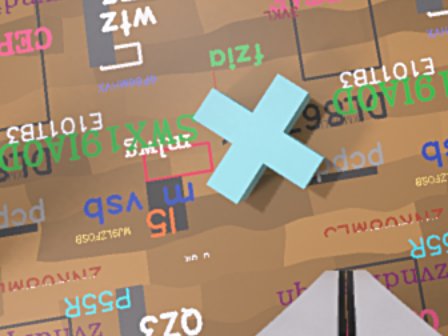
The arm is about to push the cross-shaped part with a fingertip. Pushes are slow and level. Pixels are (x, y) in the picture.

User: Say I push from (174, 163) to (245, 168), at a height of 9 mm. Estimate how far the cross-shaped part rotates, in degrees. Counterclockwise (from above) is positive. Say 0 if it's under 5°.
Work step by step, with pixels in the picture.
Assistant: In the picture, it goes mostly right.
The center of mass is at (261, 138).
The push's line passes below the center of mass.
Pushing right, below the center of mass, turns it counterclockwise.
Answer: 30
